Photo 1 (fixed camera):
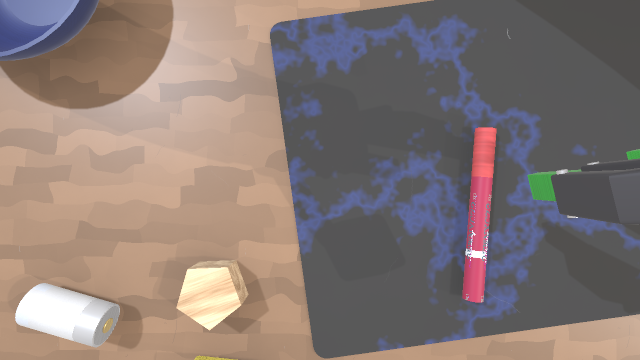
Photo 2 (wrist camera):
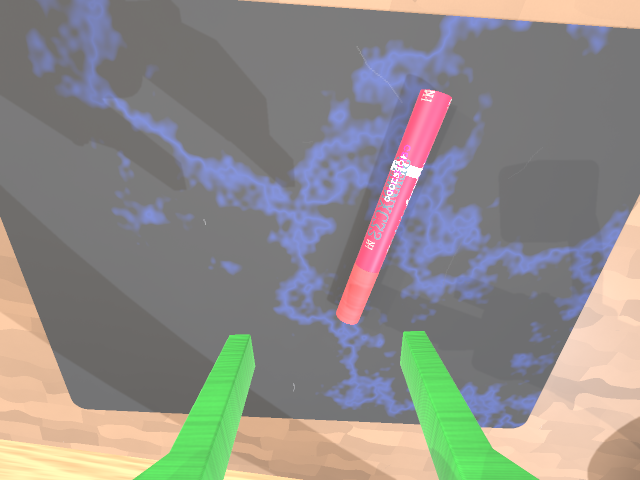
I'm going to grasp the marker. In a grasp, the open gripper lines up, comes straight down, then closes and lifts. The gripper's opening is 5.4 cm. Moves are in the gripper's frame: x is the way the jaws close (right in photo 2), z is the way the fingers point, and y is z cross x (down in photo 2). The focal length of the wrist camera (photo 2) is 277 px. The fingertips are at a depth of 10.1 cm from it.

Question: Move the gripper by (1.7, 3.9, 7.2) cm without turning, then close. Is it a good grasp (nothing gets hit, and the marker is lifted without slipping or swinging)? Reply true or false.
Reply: false
